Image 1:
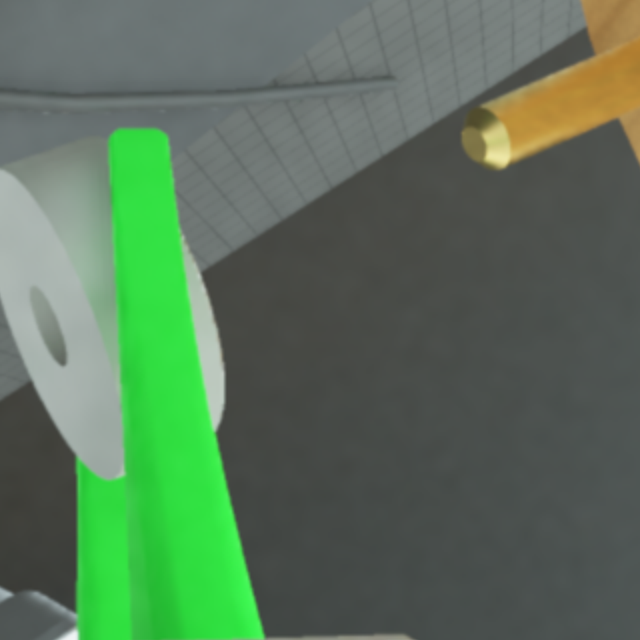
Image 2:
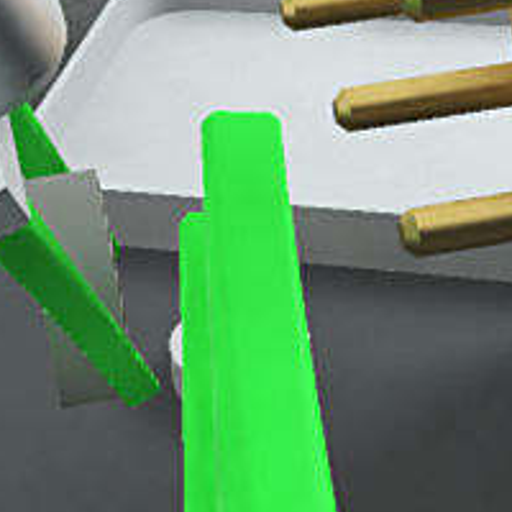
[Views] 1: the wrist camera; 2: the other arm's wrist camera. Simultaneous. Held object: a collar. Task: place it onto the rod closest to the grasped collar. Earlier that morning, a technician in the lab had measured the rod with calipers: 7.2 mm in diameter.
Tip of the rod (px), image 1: [474, 144]
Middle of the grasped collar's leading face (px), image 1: [142, 289]
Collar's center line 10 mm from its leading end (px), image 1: [51, 324]
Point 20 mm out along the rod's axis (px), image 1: [319, 211]
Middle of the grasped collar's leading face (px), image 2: [114, 281]
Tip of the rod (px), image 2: [401, 234]
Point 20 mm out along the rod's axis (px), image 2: [262, 257]
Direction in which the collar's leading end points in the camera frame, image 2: [0.98, -0.18, 0.04]
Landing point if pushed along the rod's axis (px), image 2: [401, 234]
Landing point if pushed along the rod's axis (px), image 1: [474, 144]
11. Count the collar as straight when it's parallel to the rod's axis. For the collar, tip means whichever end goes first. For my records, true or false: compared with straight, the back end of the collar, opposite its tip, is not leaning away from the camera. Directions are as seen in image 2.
False
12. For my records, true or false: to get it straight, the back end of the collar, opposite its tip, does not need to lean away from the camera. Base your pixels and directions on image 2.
True
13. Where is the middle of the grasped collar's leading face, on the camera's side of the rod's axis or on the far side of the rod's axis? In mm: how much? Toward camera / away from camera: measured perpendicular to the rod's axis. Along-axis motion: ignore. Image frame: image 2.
0.0 mm
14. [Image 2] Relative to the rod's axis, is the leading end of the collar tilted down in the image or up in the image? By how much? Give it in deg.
1° up
